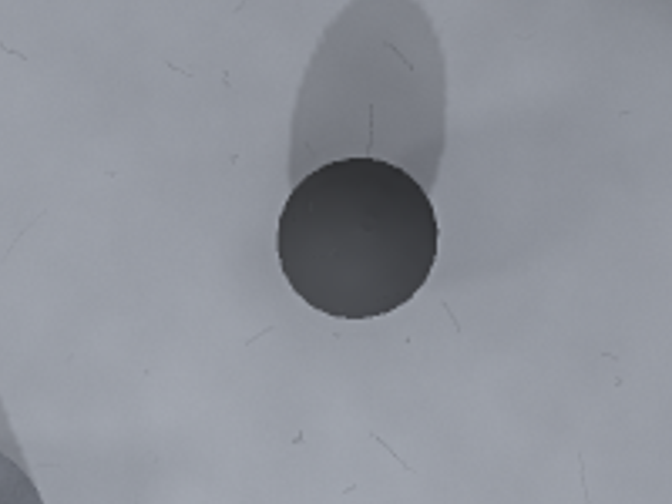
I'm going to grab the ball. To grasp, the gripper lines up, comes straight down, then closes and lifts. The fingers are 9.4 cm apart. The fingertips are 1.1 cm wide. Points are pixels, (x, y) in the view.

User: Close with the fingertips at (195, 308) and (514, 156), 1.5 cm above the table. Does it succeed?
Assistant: Yes
